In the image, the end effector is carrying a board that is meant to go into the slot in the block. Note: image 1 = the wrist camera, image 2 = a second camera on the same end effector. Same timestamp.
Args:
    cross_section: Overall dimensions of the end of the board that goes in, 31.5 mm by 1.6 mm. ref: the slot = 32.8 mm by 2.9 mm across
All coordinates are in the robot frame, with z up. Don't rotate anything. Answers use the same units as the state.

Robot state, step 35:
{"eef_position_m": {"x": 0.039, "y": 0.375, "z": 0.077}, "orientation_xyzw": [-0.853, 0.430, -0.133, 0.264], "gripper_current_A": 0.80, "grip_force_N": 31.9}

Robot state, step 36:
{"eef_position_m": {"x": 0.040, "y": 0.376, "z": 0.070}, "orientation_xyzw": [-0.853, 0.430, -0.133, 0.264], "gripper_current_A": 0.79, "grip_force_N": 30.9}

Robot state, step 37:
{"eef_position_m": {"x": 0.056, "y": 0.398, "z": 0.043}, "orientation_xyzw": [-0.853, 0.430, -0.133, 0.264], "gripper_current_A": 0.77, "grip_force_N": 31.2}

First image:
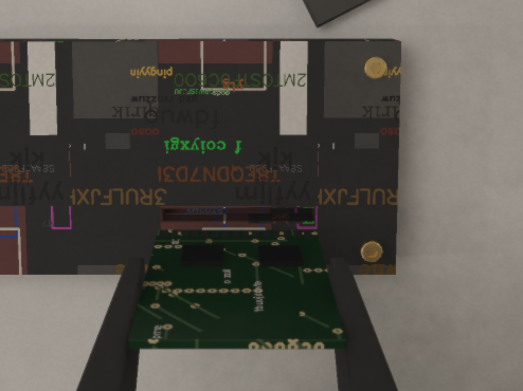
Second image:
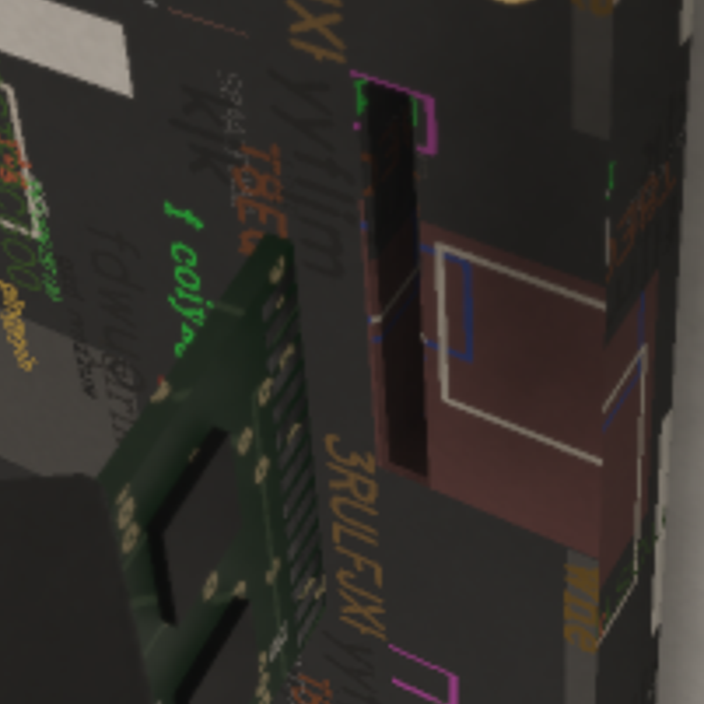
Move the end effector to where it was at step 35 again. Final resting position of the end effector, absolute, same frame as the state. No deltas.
{"x": 0.039, "y": 0.375, "z": 0.077}

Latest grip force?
31.2 N
